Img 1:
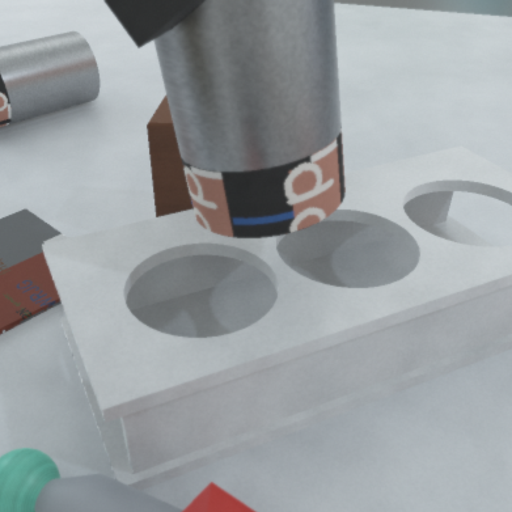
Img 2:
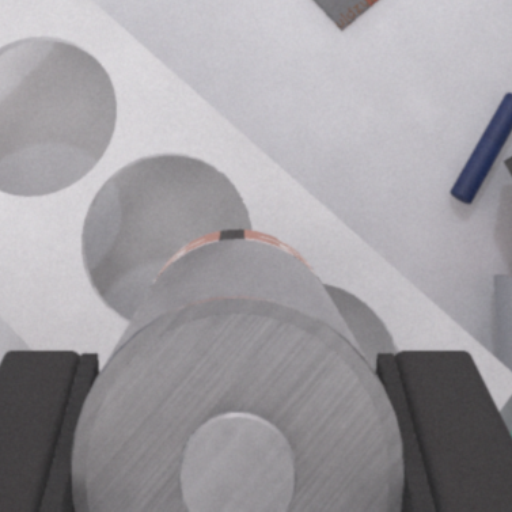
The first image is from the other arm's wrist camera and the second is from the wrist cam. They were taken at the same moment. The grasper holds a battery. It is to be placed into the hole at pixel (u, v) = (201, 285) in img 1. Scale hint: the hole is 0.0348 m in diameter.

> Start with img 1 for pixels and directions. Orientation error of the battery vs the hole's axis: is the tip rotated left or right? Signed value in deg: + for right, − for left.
9

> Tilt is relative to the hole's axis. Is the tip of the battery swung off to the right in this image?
Yes.

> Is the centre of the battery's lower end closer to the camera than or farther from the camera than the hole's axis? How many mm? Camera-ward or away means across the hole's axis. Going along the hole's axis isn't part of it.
Farther, 8.8 mm

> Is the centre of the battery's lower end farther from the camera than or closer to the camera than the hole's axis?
Farther

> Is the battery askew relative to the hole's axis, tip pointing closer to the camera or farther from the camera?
Closer

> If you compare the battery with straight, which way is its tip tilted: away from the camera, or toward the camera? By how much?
Toward the camera, 3 degrees

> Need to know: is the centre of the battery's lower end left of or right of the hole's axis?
Right

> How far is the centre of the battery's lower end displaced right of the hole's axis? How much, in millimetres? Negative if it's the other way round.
15.0

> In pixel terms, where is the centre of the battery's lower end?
[268, 200]

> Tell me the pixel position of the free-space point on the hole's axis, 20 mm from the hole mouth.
[197, 207]

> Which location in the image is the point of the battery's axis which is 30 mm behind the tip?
[247, 57]

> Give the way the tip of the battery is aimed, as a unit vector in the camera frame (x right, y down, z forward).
[0.18, 0.79, 0.58]

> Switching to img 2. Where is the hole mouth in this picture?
[312, 378]

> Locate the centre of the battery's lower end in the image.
[237, 325]

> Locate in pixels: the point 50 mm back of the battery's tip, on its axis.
[237, 430]

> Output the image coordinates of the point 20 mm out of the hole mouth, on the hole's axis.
[321, 392]

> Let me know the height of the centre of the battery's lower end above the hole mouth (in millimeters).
16.6 mm

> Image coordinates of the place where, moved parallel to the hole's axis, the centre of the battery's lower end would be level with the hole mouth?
[239, 320]

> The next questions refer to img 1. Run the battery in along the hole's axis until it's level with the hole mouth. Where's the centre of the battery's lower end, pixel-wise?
[266, 262]
